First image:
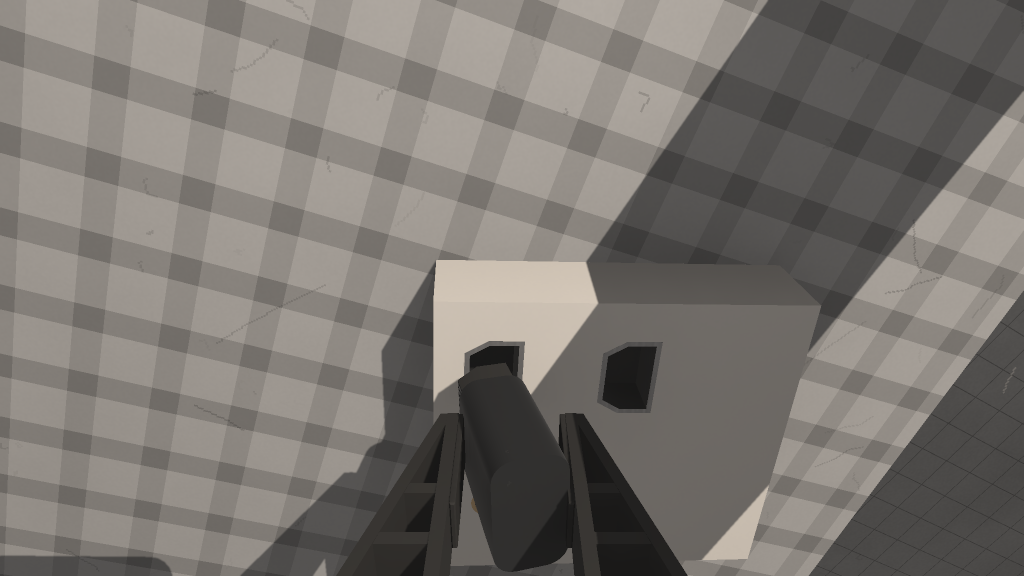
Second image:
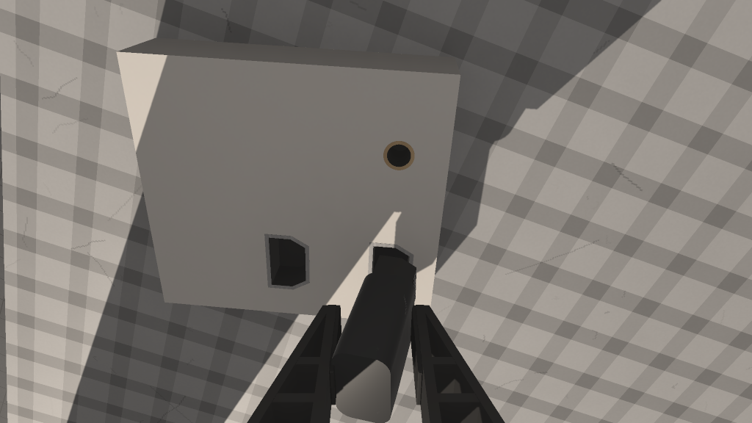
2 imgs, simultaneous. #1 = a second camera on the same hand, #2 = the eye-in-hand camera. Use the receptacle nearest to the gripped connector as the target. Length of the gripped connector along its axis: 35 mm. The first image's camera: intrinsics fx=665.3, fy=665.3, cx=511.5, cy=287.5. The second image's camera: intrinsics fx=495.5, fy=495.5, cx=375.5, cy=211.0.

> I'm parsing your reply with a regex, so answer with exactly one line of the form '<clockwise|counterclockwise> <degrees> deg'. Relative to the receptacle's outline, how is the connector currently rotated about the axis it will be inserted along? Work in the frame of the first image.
counterclockwise 3.1 deg
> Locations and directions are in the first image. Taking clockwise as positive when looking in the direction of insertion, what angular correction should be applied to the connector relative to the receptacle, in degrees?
3.1°
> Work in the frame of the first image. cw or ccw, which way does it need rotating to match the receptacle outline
cw
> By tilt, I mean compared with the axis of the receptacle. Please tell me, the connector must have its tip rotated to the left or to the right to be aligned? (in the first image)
To the right.
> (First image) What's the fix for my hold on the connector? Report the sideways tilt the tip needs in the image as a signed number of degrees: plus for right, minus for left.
10.6°
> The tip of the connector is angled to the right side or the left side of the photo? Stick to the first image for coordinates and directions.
It is angled to the left side.
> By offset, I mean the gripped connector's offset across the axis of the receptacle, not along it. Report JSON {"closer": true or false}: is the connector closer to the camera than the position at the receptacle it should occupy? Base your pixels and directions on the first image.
{"closer": false}
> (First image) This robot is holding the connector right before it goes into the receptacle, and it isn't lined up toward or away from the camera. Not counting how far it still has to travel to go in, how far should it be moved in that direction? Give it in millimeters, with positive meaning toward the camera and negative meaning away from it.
+1.2 mm
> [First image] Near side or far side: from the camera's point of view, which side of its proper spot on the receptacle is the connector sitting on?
Far side
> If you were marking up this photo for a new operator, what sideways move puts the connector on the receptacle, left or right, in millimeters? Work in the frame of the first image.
Right, 2.5 mm
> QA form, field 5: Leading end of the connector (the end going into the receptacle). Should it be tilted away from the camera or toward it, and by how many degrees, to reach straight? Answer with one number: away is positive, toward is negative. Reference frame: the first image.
-5.0°
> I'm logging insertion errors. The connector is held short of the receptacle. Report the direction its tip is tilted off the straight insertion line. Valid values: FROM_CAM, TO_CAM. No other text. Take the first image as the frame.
FROM_CAM
